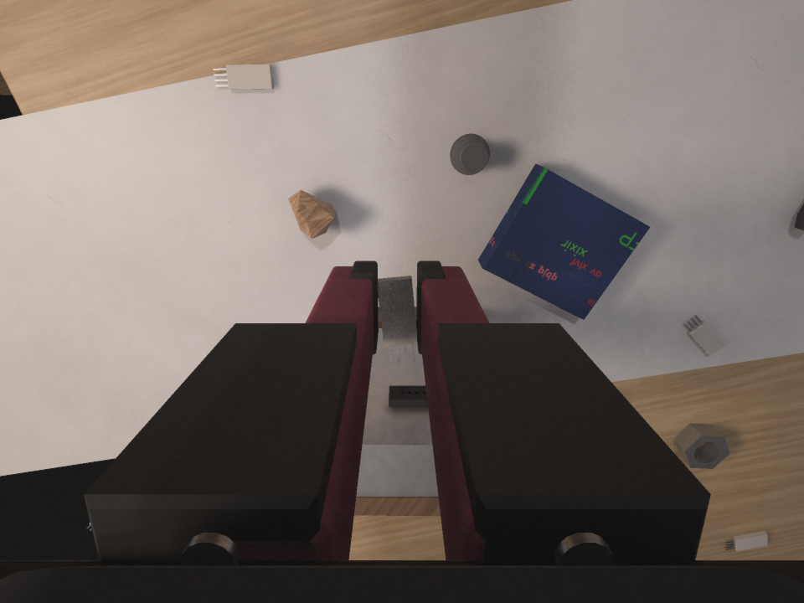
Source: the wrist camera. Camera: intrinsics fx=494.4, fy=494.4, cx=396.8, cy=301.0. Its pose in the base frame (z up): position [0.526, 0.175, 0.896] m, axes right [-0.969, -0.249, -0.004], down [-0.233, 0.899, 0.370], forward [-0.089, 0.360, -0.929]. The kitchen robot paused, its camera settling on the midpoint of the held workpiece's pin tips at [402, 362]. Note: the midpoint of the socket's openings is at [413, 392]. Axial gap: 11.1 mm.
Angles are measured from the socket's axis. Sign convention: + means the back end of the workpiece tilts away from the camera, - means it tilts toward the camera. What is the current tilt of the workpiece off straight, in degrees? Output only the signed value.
+6
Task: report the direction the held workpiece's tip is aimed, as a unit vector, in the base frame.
[-0.34, 0.93, 0.10]
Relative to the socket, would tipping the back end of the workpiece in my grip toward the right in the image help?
Yes
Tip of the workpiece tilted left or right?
Right
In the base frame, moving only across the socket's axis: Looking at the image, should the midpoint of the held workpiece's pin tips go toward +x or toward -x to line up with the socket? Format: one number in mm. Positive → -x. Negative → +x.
4
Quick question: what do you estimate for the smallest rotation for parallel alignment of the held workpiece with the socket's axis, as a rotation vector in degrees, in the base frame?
[-6, -1, -6]
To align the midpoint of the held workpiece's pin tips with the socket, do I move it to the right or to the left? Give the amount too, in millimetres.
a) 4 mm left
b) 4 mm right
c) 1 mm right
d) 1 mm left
b
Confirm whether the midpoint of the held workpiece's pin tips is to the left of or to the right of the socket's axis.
Left
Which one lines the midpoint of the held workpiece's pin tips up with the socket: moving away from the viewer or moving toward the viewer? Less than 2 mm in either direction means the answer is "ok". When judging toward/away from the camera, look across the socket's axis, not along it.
ok
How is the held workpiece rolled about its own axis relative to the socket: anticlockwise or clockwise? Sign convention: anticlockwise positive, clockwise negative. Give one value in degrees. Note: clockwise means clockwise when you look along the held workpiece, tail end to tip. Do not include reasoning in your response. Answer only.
0
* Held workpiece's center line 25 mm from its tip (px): [395, 290]
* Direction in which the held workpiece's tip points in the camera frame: [0.10, 0.96, 0.27]
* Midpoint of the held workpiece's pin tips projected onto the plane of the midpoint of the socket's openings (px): [402, 391]
